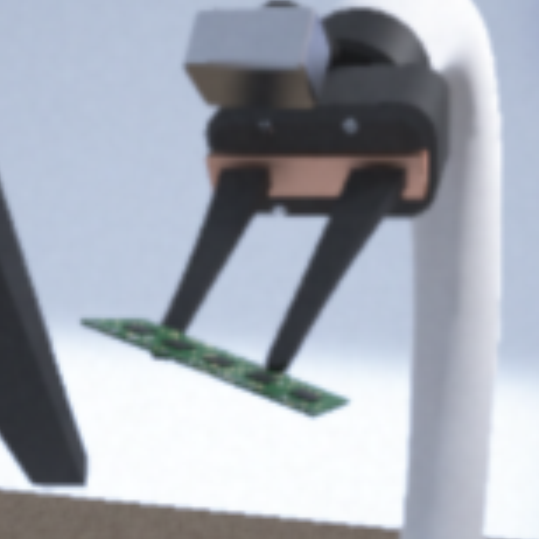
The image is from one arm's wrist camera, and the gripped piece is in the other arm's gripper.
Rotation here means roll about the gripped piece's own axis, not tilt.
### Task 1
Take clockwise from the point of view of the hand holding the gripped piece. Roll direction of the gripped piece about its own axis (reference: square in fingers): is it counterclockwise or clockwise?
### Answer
Counterclockwise

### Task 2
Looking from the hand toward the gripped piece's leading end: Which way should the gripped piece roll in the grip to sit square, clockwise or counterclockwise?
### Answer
Clockwise

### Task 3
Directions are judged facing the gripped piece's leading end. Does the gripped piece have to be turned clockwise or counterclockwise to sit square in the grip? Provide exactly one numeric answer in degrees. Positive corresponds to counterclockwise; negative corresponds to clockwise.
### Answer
14
